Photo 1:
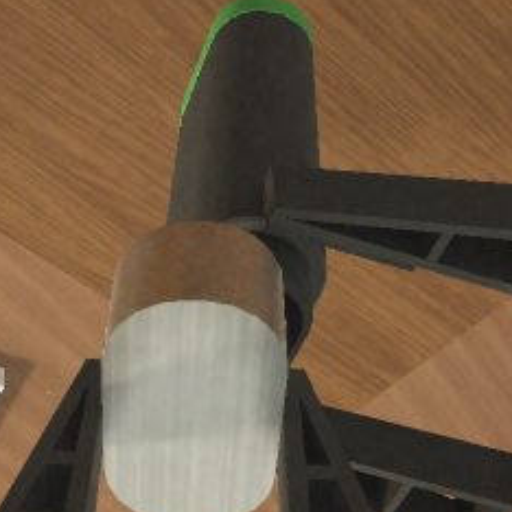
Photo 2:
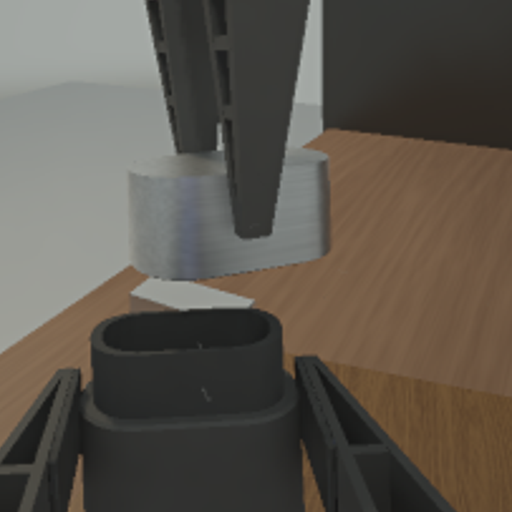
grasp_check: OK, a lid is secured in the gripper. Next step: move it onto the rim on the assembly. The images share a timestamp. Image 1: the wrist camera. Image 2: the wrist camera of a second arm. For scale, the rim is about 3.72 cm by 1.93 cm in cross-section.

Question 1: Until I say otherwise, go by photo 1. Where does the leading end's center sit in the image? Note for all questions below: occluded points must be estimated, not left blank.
(195, 338)

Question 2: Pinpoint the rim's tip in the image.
(232, 358)

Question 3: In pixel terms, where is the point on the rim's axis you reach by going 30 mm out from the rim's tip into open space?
(226, 484)

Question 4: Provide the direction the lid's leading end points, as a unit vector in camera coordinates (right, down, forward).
[0.12, -0.65, 0.75]

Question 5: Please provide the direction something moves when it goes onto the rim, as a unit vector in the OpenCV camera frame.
[0.15, -0.65, 0.75]

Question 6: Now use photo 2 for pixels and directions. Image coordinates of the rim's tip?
(186, 329)

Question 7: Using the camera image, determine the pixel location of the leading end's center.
(232, 251)

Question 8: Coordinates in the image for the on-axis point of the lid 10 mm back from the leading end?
(230, 204)

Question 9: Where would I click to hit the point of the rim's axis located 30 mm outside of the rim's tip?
(179, 175)

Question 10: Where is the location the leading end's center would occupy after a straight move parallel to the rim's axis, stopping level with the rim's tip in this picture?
(234, 306)

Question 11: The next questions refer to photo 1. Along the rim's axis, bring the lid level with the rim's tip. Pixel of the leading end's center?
(198, 295)

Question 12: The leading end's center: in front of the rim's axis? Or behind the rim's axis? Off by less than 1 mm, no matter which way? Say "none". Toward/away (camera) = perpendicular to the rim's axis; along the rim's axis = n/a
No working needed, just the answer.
in front

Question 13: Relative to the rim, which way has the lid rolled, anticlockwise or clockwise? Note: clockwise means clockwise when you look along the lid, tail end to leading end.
anticlockwise

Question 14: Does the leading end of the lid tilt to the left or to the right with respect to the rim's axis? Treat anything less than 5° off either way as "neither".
neither
